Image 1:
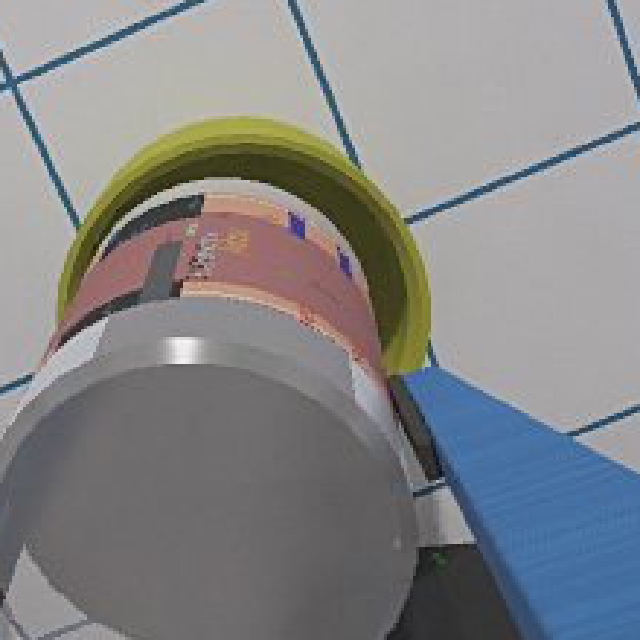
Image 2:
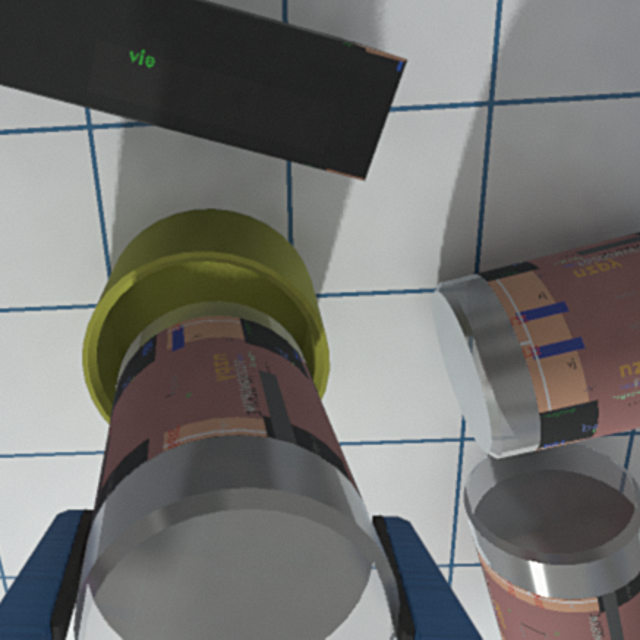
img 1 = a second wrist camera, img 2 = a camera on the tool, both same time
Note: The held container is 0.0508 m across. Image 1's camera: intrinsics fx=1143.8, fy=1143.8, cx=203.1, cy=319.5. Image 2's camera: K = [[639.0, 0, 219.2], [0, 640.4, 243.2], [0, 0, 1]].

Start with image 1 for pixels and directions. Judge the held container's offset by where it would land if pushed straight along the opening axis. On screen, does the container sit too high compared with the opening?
Yes

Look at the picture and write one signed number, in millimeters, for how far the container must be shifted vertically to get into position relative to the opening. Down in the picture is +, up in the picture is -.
+2 mm

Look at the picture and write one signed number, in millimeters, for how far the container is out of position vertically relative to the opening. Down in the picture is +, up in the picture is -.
-2 mm

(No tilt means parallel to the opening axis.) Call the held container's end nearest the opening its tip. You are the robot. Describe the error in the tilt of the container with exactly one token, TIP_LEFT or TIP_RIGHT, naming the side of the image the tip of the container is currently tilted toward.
TIP_RIGHT

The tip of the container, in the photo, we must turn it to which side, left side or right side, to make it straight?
left

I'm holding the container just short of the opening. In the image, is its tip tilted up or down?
Up

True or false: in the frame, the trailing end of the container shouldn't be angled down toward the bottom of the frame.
True

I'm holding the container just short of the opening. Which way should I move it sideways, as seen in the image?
Right.
